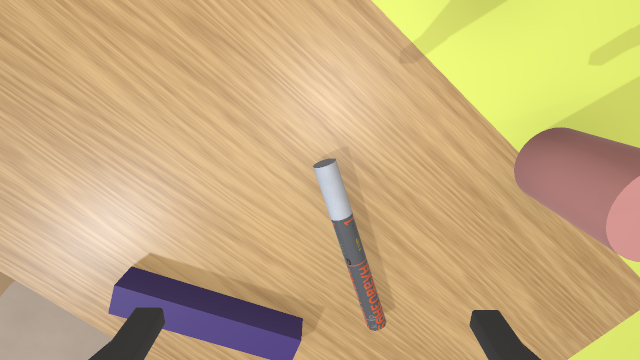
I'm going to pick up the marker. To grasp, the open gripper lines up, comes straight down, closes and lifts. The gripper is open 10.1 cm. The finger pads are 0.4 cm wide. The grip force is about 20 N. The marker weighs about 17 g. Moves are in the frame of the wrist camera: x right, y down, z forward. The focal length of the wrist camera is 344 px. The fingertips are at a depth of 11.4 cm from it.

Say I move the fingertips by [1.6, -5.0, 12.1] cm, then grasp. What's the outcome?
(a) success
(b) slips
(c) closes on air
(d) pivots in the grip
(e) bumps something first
a
